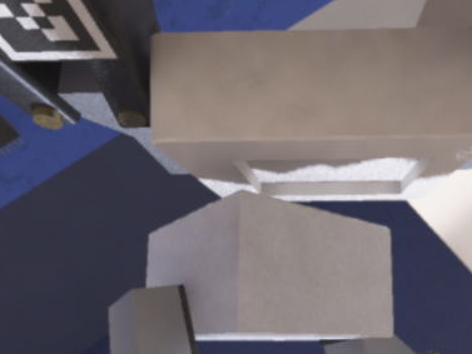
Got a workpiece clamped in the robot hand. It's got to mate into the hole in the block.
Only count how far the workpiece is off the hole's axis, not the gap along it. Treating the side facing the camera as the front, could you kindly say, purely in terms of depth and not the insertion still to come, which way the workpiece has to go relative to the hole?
Toward the back
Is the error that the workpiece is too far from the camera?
No
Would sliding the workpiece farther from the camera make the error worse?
No
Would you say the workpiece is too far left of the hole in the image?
Yes
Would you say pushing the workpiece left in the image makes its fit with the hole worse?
Yes
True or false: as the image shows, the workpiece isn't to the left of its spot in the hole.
False
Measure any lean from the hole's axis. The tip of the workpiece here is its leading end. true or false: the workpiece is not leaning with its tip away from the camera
false
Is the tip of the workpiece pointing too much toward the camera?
No
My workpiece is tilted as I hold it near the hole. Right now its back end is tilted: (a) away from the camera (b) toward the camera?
b
